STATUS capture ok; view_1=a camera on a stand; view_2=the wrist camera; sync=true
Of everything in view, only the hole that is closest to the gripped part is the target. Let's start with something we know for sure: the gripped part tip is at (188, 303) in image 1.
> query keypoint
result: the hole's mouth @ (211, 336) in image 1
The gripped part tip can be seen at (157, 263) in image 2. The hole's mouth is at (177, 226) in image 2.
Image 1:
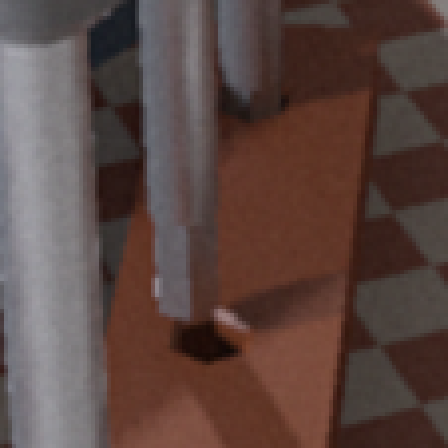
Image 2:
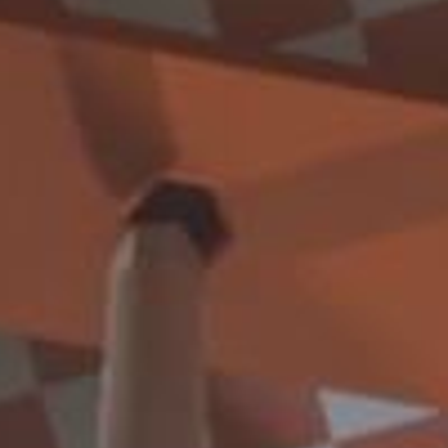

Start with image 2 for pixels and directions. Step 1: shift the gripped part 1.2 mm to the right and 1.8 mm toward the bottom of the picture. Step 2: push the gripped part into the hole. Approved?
Not yet. That move goes the wrong way. Turn the gripped part 11° clockwise, as seen from its tail end. Shift the gripped part 1.2 mm to the right and 1.8 mm toward the top of the picture. Then slide it straight in.

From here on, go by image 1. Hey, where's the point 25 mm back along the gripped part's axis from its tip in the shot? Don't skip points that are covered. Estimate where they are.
(177, 53)

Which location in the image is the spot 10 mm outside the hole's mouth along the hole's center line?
(207, 239)

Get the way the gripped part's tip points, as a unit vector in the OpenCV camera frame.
[0.04, 0.88, 0.46]

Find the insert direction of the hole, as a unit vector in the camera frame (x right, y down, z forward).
[0.04, 0.88, 0.46]

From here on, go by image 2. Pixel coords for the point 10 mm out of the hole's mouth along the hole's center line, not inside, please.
(176, 265)

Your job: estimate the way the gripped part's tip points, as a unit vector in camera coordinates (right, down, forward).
[0.00, -0.37, 0.93]

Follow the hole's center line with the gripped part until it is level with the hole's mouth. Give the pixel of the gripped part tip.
(158, 252)

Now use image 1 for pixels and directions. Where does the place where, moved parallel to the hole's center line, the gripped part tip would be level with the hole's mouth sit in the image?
(189, 328)

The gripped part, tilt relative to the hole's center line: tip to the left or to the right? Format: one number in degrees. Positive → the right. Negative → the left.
0

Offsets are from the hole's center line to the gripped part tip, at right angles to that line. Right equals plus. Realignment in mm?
1.8 mm

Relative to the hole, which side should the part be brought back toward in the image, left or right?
Right
